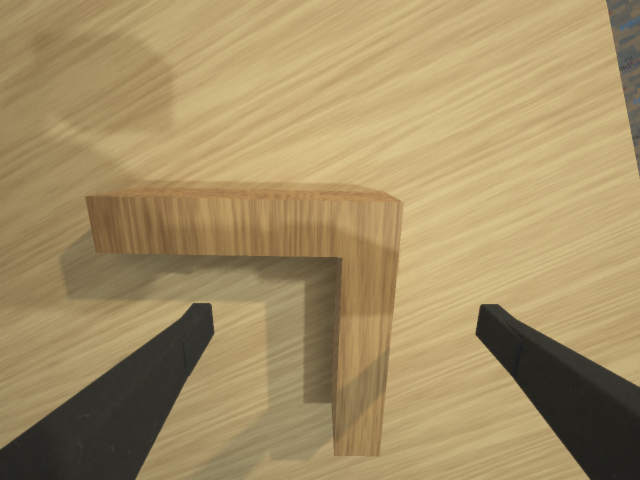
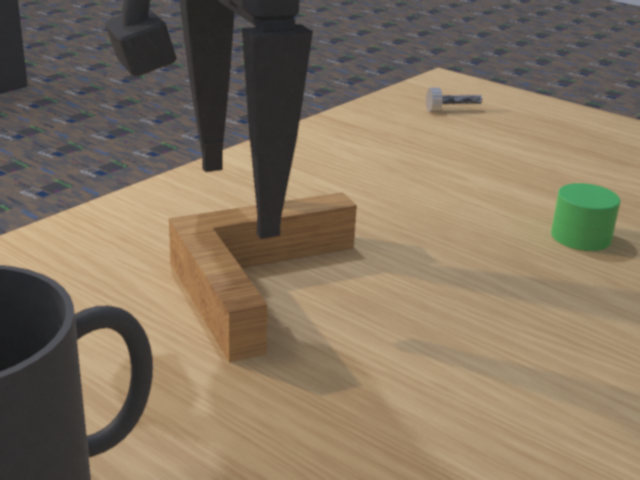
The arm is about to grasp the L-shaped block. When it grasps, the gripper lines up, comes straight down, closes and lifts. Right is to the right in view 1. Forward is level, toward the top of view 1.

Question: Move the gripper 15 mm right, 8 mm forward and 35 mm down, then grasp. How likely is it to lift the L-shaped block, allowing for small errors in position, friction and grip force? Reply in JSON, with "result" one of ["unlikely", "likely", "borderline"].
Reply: {"result": "likely"}

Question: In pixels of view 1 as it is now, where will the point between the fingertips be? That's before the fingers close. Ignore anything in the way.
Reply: [371, 263]

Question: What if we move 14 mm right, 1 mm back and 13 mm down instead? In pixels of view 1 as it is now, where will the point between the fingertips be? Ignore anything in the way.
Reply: [377, 305]

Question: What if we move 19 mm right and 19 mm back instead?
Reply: [395, 364]

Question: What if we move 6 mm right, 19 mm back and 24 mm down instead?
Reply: [353, 329]

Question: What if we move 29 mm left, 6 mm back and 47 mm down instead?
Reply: [281, 281]

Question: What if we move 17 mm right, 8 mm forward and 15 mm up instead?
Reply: [406, 321]

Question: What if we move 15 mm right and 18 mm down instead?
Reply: [377, 296]
